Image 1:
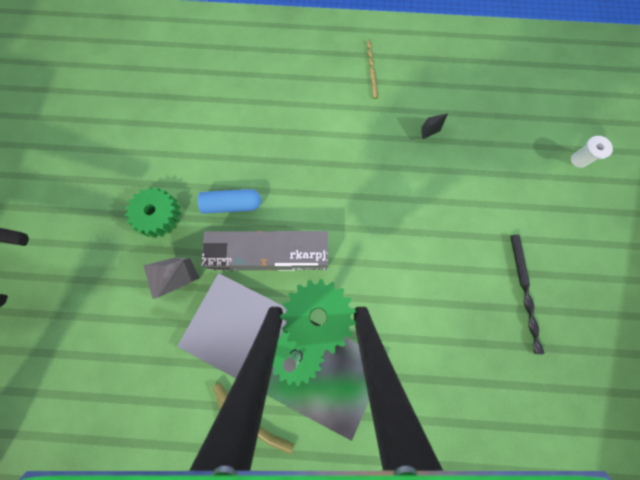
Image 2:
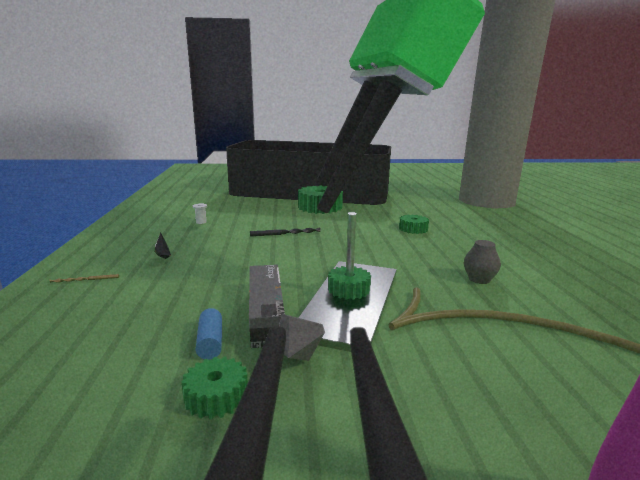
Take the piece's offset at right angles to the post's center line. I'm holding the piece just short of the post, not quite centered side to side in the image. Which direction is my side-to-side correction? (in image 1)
Leftward.

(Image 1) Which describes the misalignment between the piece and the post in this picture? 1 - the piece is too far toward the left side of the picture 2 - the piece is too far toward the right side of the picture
2

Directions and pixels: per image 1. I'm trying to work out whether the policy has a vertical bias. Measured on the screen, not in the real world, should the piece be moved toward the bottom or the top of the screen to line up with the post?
Bottom
